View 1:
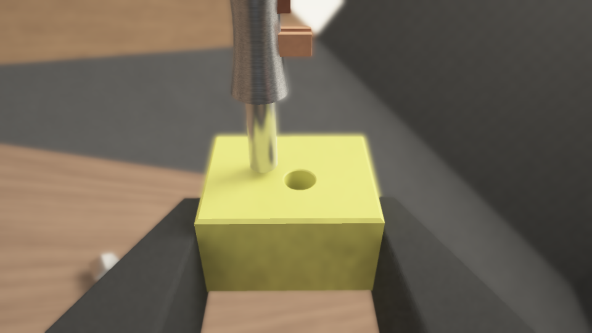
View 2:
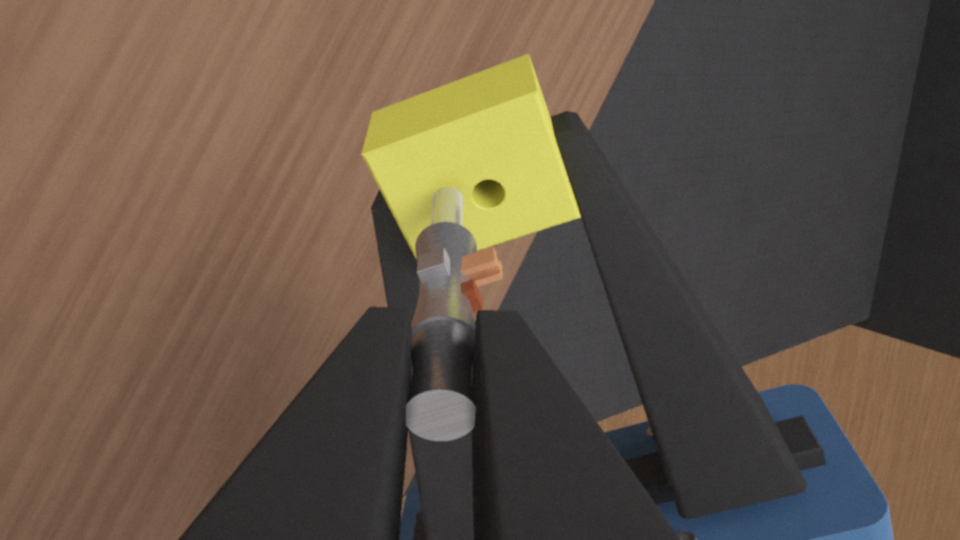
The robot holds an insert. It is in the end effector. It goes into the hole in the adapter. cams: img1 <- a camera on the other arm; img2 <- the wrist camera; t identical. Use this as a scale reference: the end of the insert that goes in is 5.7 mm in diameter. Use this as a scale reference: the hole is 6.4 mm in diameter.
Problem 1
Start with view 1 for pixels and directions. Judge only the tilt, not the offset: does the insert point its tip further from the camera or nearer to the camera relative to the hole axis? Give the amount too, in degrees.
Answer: 0°
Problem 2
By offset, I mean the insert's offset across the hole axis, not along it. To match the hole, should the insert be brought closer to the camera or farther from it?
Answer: Closer
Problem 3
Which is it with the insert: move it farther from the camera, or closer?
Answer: Move it closer to the camera, 3.0 mm.
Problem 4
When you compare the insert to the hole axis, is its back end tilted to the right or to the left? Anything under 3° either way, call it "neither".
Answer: neither
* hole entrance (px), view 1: (299, 179)
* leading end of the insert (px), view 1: (263, 164)
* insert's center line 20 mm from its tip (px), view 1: (258, 74)
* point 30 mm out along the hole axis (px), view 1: (301, 33)
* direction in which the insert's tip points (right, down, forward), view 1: [-0.01, 0.79, 0.61]
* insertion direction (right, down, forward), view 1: [-0.01, 0.79, 0.61]
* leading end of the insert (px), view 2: (447, 198)
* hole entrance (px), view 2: (488, 194)
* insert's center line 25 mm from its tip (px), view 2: (445, 275)
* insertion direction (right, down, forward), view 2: [-0.02, -0.58, 0.81]
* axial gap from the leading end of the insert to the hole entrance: 1.6 mm
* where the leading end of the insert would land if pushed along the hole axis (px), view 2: (447, 194)
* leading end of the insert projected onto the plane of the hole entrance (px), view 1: (263, 170)
